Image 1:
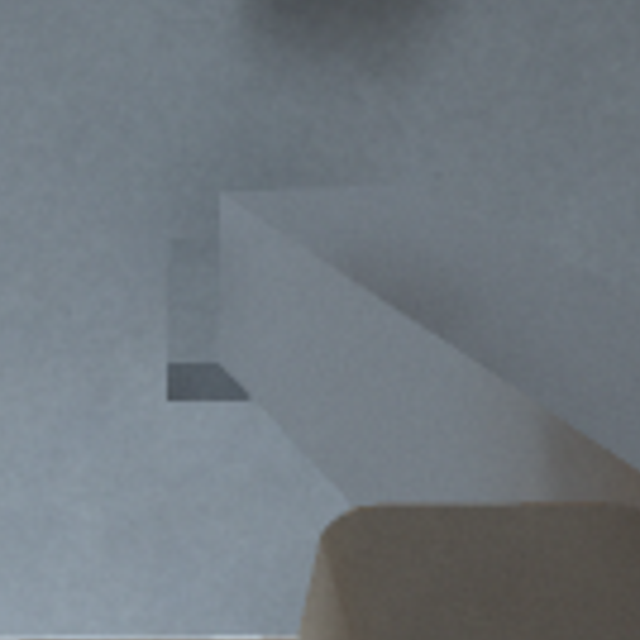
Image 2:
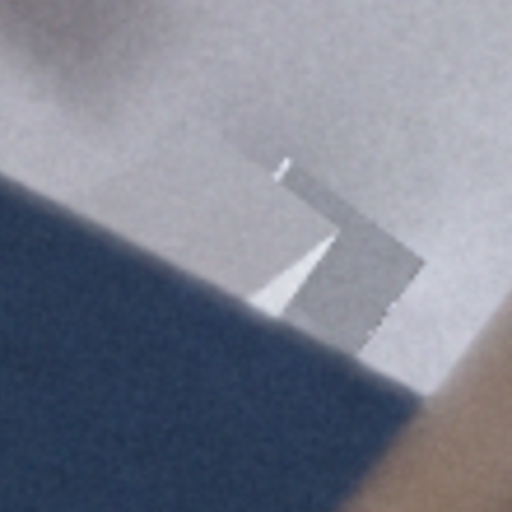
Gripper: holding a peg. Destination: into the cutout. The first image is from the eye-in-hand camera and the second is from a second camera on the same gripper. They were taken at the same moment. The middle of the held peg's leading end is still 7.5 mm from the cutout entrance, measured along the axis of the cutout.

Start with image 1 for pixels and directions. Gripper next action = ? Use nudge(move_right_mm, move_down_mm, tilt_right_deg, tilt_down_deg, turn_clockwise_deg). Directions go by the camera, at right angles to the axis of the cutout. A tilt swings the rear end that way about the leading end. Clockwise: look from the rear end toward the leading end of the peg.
nudge(-0.9, 4.9, 0, 4, 0)

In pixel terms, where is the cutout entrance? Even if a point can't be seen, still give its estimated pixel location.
x=254, y=319

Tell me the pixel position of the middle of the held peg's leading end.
x=307, y=274

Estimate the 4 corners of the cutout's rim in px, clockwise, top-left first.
x=168, y=238, x=345, y=233, x=339, y=398, x=166, y=401

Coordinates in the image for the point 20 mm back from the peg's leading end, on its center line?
x=420, y=355

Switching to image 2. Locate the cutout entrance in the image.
x=309, y=273

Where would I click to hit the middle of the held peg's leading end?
x=228, y=240

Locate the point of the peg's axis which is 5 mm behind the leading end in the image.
x=204, y=257

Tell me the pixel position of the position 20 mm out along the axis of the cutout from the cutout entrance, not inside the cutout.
x=232, y=364

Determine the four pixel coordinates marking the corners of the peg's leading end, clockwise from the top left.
x=208, y=126, x=340, y=229, x=249, y=355, x=121, y=252

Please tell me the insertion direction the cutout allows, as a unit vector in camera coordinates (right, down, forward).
[0.39, -0.07, 0.92]

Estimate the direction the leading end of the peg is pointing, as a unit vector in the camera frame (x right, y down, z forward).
[0.43, -0.02, 0.90]

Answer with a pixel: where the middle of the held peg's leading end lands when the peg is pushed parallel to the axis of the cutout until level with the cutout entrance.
x=257, y=212

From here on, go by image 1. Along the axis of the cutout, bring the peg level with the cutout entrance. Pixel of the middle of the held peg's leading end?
x=276, y=243
